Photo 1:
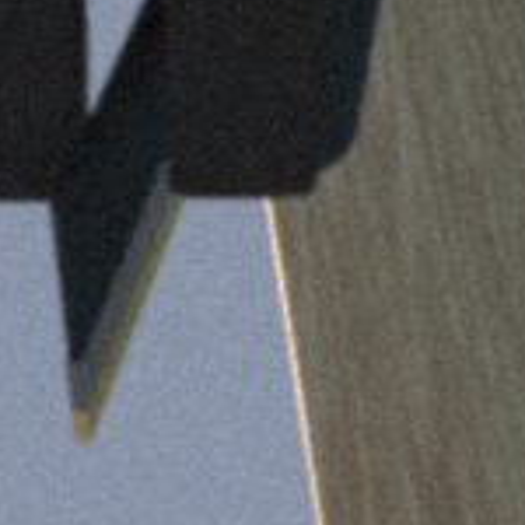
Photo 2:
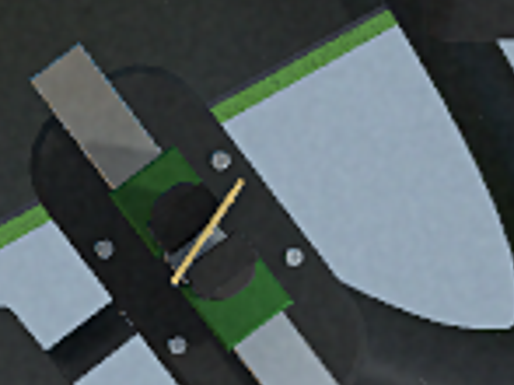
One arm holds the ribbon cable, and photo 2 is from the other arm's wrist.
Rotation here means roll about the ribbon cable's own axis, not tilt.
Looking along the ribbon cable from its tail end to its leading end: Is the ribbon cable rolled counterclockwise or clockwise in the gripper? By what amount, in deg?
Clockwise, 18.8°
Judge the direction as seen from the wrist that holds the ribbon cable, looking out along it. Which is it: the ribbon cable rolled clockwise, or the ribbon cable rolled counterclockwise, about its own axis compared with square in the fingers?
Clockwise
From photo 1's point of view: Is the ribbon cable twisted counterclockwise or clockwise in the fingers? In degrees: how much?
Clockwise, 18.8°
